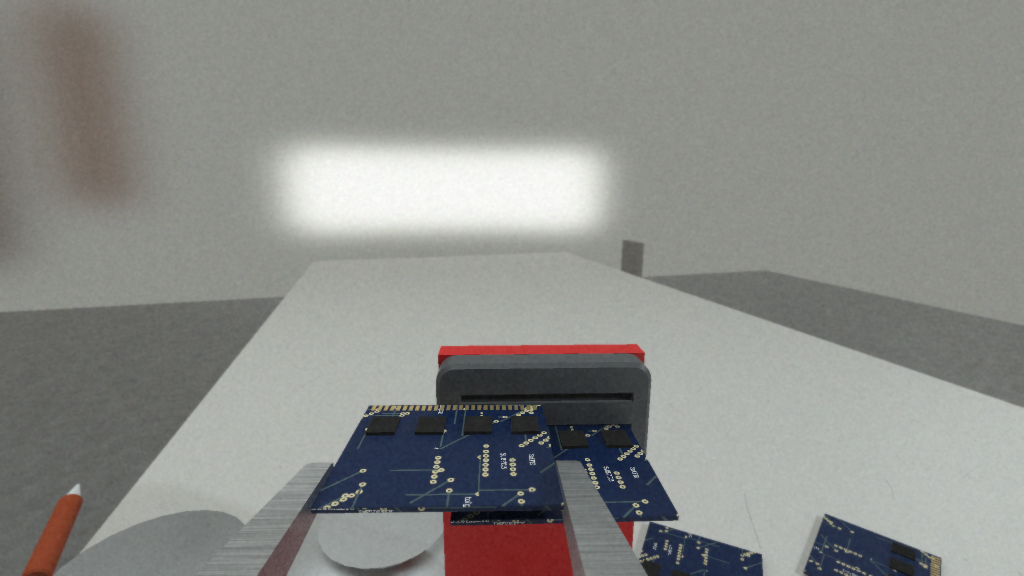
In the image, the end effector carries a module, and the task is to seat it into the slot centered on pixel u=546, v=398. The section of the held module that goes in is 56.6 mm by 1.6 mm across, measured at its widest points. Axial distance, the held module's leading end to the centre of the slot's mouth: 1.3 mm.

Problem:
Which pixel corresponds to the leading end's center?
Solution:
(456, 406)
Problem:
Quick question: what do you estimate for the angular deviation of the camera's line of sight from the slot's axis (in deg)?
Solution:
25.9
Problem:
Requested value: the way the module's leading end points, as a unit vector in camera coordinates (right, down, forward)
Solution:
[-0.04, -0.21, 0.98]
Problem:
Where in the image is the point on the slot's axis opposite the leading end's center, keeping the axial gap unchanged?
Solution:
(547, 400)
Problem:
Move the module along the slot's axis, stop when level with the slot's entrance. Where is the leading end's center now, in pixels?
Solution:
(456, 405)
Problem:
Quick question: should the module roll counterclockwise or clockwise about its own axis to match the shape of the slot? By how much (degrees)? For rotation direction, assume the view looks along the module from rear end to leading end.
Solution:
0.6° counterclockwise
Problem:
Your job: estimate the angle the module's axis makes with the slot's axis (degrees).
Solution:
0.0
